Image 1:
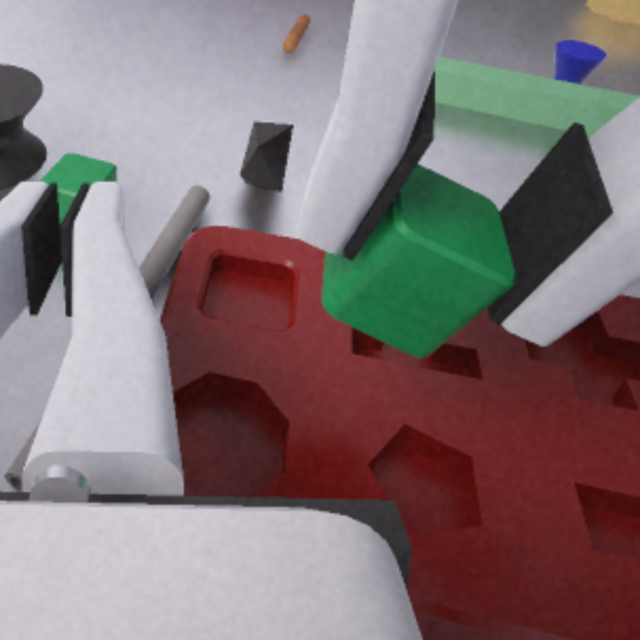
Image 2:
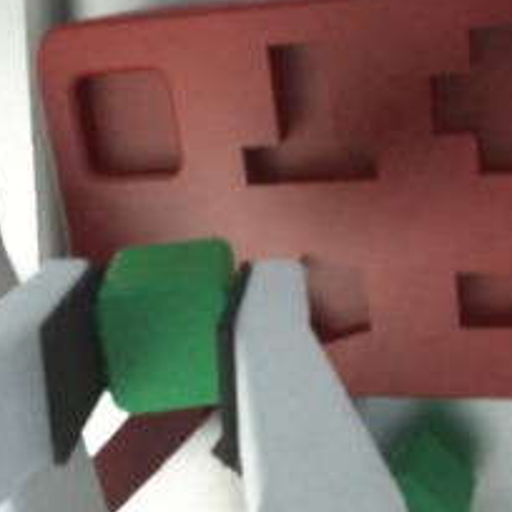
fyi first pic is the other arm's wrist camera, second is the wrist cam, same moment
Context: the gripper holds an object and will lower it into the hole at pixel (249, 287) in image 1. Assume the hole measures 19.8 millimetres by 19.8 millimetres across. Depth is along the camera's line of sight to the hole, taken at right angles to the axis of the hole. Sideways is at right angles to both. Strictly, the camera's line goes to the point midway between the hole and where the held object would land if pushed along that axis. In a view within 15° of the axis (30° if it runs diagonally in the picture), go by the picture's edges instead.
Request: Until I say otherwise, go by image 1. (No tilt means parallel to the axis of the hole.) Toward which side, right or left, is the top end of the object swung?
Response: right

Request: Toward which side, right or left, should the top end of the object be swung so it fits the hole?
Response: left

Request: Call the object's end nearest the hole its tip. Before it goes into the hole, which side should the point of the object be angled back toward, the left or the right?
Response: It should be angled back toward the right.

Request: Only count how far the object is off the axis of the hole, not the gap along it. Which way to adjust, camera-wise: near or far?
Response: Far.

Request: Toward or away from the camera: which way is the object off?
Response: Toward the camera

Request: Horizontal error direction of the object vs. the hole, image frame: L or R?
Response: R

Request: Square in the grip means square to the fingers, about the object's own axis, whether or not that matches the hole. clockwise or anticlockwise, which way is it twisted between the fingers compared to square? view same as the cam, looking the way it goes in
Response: anticlockwise

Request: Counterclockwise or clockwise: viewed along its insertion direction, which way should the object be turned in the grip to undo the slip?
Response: It should be turned clockwise in the grip.
